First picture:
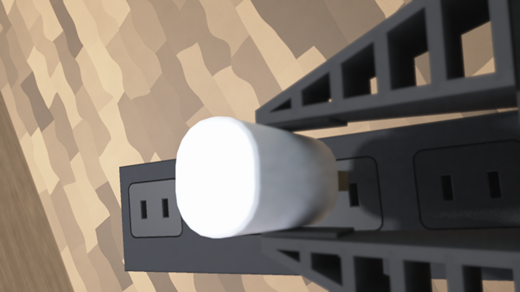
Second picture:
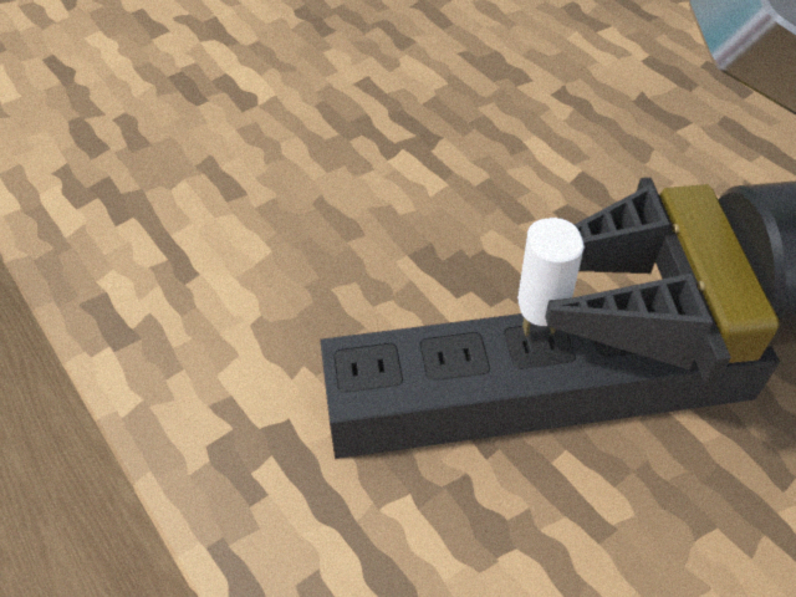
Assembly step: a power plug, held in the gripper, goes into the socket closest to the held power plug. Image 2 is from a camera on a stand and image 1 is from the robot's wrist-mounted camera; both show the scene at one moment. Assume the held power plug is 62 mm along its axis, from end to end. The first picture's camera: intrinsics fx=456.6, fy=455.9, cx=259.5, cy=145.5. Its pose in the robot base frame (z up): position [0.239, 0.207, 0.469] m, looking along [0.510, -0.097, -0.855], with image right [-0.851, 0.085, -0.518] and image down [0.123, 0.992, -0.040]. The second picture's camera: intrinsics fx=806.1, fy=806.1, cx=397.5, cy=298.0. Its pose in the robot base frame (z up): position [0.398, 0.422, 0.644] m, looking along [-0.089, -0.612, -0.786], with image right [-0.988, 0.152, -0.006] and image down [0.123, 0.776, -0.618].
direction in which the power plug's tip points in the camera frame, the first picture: [0.52, 0.09, 0.85]
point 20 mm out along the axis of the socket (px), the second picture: (545,319)
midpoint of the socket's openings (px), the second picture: (539,344)
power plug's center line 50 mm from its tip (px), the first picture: (244,178)
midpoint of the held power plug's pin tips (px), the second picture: (538,330)
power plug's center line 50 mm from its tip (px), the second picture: (552,258)
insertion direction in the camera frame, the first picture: [0.52, 0.04, 0.85]
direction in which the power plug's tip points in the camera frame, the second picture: [0.01, 0.66, 0.76]
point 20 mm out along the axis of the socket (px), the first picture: (310,199)
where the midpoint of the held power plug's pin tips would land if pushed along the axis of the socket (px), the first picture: (334,181)
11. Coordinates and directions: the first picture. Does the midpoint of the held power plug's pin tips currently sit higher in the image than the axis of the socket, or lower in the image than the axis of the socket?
higher
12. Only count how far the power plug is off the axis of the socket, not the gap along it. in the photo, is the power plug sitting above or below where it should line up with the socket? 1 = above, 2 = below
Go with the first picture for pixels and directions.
1
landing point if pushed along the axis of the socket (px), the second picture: (537,336)
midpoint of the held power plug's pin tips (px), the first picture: (328,182)
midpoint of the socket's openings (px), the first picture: (335,196)
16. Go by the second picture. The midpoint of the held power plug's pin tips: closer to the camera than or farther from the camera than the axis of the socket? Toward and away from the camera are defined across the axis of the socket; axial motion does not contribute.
farther
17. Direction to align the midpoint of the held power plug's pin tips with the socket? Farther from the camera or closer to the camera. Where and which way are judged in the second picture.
closer
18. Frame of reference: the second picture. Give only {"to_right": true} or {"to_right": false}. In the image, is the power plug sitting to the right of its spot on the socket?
{"to_right": false}
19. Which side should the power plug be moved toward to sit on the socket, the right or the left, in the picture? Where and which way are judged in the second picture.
right
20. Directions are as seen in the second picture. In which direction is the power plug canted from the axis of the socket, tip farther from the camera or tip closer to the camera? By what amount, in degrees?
closer, 3 degrees
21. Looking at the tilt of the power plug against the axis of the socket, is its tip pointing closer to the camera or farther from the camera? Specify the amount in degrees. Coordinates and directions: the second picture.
closer, 3 degrees
